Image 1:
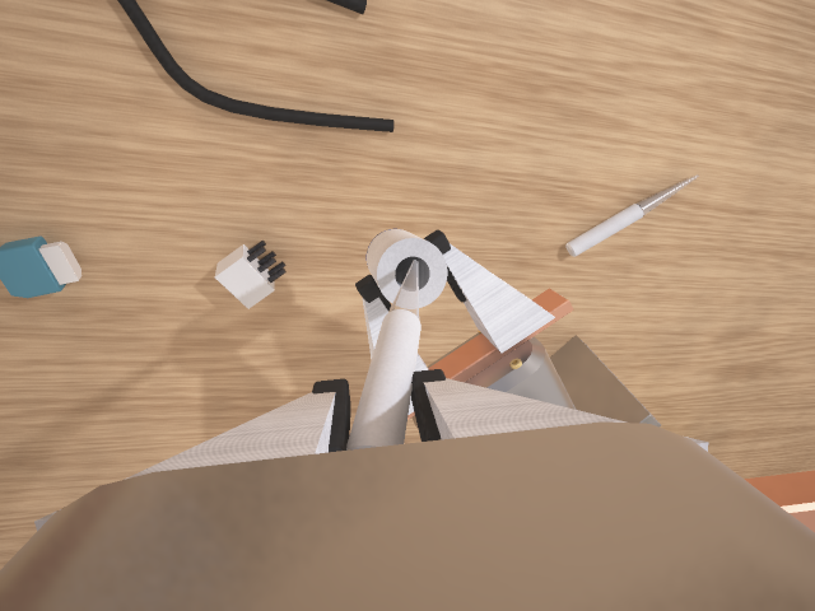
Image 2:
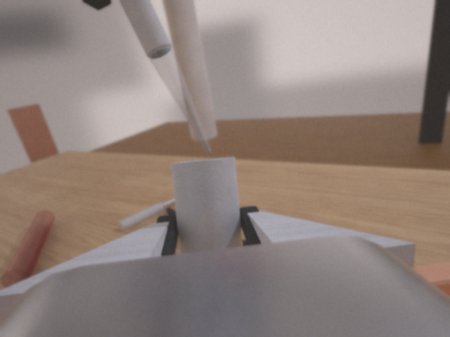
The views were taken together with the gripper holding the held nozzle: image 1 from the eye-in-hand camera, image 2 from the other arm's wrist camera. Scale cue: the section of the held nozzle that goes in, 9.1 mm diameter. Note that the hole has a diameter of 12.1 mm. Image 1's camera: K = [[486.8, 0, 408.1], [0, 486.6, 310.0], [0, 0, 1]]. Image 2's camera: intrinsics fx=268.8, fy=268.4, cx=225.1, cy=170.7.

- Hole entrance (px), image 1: x=412, y=274
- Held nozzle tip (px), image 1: x=415, y=262
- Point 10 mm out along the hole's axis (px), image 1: x=417, y=279
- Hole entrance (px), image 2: x=203, y=160
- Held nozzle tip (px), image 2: x=209, y=152
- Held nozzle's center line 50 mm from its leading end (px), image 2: x=148, y=29
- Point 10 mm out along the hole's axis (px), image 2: x=200, y=134
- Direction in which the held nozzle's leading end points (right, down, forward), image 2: [0.43, 0.89, 0.17]
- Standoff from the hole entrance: 2.8 mm
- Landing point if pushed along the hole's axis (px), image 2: x=209, y=159
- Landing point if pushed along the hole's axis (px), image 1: x=413, y=261
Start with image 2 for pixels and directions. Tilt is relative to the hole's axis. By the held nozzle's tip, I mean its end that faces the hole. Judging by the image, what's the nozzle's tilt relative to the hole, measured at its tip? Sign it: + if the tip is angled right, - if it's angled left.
21°
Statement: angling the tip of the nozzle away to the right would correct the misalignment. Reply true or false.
false
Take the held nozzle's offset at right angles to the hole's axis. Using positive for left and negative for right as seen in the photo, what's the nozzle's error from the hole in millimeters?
-2.7 mm
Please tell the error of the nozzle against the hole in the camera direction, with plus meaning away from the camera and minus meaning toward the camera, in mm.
+3.5 mm
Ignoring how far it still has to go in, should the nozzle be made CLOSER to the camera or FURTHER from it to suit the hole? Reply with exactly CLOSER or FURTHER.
CLOSER
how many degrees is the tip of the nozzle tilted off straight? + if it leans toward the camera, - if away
-5°
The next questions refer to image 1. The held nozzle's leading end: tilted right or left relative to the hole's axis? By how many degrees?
Right, 15°
